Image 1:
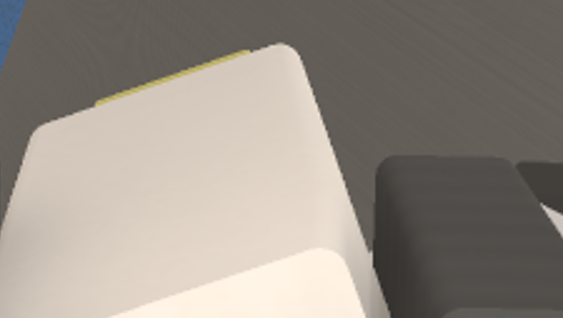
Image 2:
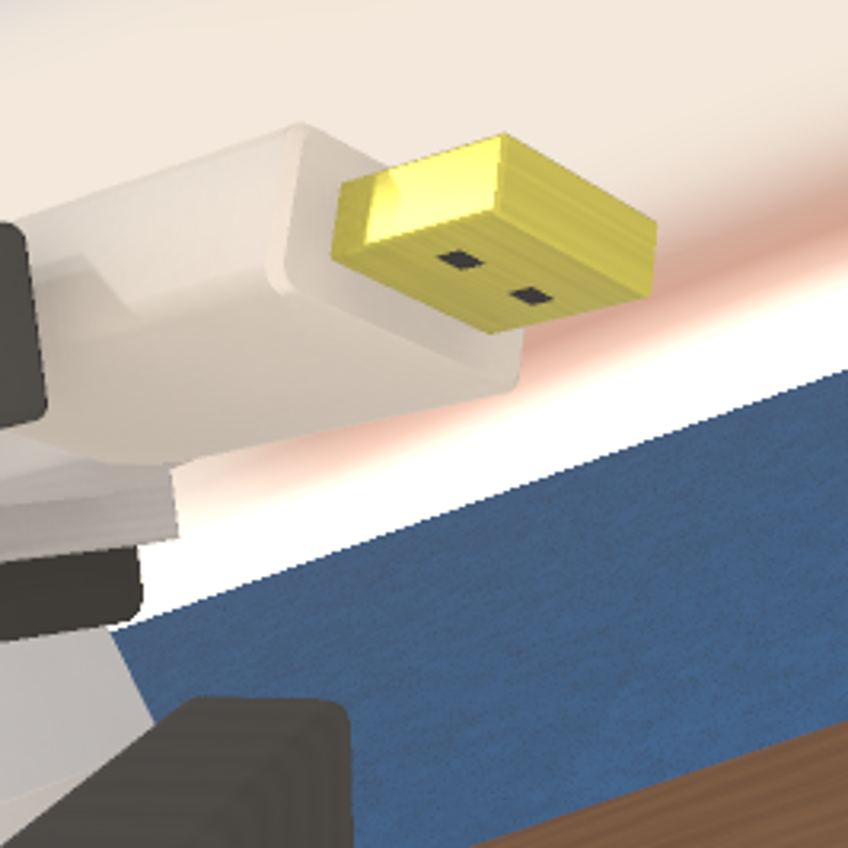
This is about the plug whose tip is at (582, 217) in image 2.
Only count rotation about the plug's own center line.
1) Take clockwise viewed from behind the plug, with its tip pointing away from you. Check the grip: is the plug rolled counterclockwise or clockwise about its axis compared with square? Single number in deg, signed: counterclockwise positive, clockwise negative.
21
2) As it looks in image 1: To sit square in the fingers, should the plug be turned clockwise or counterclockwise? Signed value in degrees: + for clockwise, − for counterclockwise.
21
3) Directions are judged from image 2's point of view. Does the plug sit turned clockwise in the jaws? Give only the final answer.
yes
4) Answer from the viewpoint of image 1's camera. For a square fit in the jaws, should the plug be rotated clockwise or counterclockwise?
clockwise
